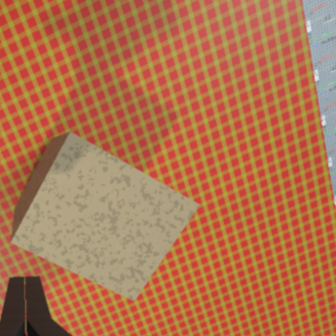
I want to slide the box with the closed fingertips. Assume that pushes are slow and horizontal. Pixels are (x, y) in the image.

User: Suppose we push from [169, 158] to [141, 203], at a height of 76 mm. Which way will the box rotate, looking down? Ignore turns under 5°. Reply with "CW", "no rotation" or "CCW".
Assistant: CW

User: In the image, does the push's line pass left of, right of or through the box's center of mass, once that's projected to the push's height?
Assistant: Right of it

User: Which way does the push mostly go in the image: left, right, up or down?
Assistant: down
